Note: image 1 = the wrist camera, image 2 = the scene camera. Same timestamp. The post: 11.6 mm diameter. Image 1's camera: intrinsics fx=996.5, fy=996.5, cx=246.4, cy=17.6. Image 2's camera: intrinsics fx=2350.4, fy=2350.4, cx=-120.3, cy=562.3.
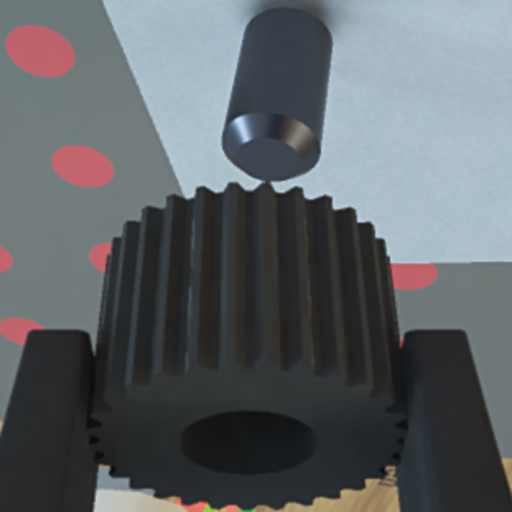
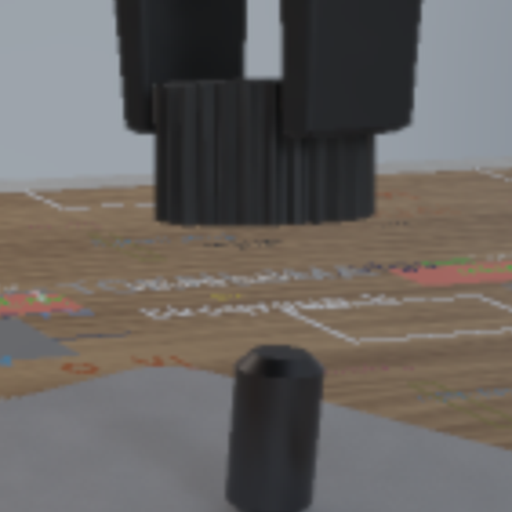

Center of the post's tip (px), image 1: (268, 160)
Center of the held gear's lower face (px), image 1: (248, 271)
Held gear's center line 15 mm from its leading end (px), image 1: (248, 419)
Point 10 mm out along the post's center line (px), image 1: (256, 232)
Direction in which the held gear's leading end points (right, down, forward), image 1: [0.00, -0.67, 0.74]
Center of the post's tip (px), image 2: (281, 351)
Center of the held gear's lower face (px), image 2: (264, 217)
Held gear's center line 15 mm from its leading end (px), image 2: (263, 97)
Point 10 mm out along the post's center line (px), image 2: (287, 276)
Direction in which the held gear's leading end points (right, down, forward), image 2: [0.04, 0.98, 0.22]
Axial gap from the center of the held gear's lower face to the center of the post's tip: 17.9 mm
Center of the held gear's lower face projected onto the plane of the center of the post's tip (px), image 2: (253, 355)
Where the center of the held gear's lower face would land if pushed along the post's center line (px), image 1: (270, 134)
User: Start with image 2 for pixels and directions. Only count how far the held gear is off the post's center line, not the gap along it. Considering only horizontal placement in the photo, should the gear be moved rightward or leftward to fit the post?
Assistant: It should be moved rightward.
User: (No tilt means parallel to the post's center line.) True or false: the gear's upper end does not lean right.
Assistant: true
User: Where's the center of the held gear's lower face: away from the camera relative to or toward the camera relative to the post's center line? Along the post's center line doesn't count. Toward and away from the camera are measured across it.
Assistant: Toward
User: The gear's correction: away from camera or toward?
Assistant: Away from the camera.
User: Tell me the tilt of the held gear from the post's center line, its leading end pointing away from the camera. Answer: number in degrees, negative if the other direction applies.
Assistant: -7
